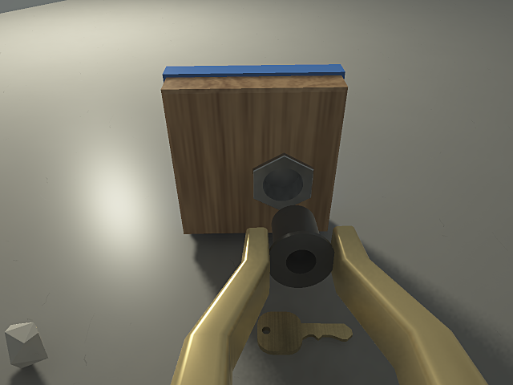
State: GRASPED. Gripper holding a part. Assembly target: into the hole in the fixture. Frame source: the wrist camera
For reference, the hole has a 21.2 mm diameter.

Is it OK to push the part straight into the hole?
No. Swing the part's rear end 8° farther from the camera, pivoting on its leading end. Move the part 2.4 mm left and 4.0 mm closer to the camera. Then push it straight in.
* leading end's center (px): [293, 224]
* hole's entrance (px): [282, 185]
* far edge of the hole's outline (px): [285, 200]
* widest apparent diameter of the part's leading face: 44 px
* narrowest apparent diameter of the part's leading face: 36 px
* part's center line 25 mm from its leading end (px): [300, 257]
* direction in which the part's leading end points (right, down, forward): [-0.03, -0.48, 0.87]
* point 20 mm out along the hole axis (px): [286, 209]
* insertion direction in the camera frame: [-0.02, -0.60, 0.80]
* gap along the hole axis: 26.8 mm
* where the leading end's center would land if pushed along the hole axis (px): [288, 190]
